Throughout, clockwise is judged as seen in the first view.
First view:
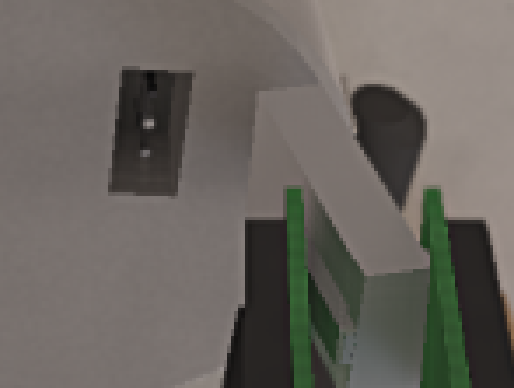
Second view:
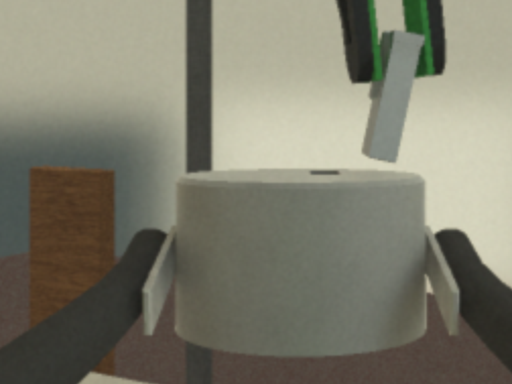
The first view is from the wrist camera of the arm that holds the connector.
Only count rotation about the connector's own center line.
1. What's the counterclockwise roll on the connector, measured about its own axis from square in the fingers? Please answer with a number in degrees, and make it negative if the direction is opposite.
-5
